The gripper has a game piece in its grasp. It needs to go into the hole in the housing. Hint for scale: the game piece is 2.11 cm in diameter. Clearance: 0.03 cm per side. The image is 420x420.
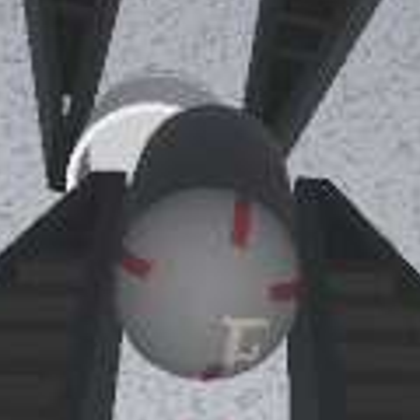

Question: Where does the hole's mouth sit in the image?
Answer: (152, 186)
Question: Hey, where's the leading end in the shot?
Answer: (211, 177)
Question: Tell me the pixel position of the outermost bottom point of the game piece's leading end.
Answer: (212, 247)
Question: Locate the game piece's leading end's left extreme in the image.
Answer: (140, 178)
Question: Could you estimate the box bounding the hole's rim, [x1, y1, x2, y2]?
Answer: [75, 111, 228, 260]
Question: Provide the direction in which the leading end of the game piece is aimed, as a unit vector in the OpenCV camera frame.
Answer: [-0.05, -0.11, 0.99]
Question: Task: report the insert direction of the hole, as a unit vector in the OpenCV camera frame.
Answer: [-0.04, -0.19, 0.98]
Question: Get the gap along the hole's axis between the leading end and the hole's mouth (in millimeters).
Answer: 1 mm
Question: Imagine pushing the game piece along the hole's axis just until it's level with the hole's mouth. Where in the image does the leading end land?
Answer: (211, 175)
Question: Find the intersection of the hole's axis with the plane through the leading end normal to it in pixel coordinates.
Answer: (151, 188)
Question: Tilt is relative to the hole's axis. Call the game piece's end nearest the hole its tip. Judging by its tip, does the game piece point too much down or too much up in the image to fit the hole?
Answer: down
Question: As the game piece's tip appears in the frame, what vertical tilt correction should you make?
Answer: Tip tilted up
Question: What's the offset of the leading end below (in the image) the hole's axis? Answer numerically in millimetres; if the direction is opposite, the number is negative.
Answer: -1
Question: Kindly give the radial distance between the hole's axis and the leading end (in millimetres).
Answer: 9 mm
